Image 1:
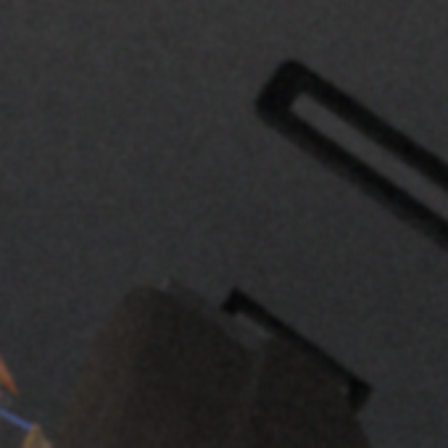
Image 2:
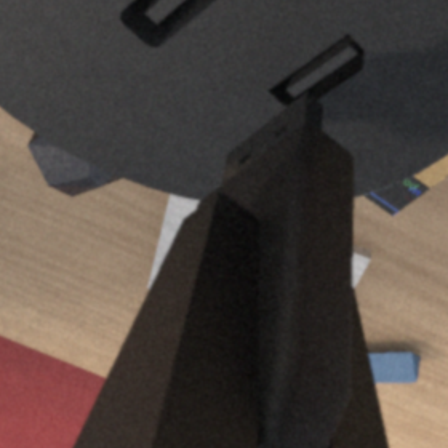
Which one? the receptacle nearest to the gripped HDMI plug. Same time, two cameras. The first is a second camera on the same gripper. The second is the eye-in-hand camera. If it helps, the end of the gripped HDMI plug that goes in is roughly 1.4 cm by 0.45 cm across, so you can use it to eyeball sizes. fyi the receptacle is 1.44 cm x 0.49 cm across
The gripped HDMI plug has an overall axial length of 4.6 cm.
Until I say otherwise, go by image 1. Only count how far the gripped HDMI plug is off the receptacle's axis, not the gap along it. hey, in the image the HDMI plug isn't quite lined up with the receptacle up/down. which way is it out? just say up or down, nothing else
up
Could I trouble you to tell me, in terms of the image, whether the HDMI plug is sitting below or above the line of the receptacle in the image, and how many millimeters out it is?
Above, 2.8 mm
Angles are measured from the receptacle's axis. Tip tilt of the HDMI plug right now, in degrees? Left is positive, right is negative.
+4°
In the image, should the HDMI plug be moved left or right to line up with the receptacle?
Right
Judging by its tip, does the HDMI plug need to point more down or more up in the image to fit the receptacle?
down
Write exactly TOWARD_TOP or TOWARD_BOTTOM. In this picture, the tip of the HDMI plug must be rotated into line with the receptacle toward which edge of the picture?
TOWARD_BOTTOM
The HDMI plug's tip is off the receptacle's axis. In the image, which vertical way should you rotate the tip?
Down
